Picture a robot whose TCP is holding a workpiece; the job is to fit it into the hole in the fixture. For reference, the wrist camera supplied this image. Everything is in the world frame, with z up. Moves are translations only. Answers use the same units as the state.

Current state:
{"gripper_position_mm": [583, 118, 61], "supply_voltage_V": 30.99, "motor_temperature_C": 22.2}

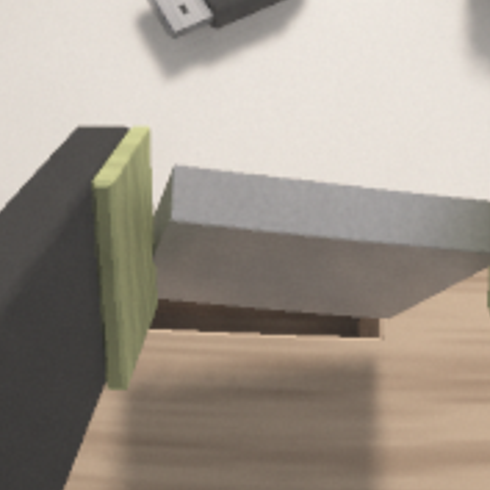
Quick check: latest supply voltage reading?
30.99 V

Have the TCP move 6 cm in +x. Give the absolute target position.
[643, 118, 61]
